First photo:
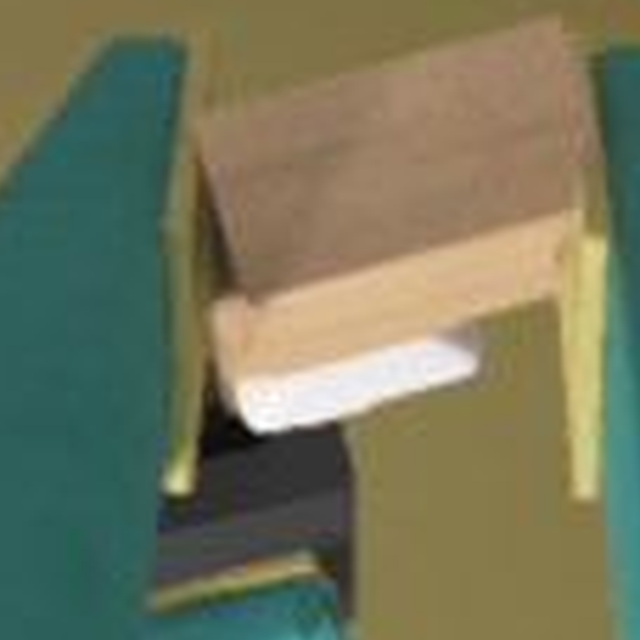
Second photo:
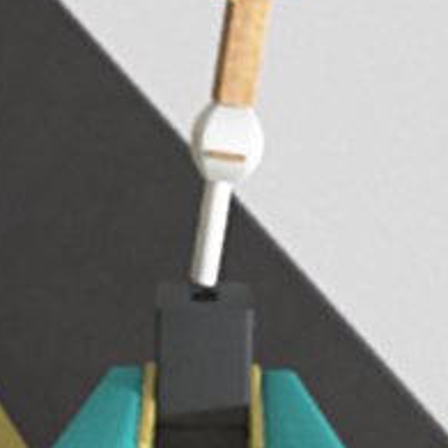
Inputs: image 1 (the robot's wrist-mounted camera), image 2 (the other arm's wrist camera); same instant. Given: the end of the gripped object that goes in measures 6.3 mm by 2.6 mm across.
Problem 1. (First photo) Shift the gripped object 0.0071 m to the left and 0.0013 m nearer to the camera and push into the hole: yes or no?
No. Tilt the gripped object's back end 3.5 degrees to the left and 7.4 degrees further from the camera, pivoting on its tip. Turn it 2.7 degrees clockwise, as seen from its back end. Then make that move, and push it straight in.

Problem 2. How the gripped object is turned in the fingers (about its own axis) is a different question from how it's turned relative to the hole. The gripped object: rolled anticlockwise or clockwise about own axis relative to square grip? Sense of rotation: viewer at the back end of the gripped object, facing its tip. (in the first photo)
Anticlockwise
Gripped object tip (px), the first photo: (330, 397)
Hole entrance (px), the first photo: (217, 428)
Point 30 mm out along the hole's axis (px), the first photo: (196, 251)
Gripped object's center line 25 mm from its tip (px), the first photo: (358, 304)
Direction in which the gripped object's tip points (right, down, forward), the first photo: [-0.06, 0.33, 0.94]
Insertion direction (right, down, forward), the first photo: [0.02, 0.44, 0.90]
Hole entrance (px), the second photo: (204, 295)
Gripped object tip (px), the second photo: (202, 279)
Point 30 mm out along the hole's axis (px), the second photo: (209, 40)
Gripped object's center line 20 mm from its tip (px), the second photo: (228, 120)
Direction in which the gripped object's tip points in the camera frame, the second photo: [-0.16, 0.97, 0.19]
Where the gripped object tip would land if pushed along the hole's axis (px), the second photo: (202, 282)
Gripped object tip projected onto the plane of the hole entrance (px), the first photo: (330, 399)
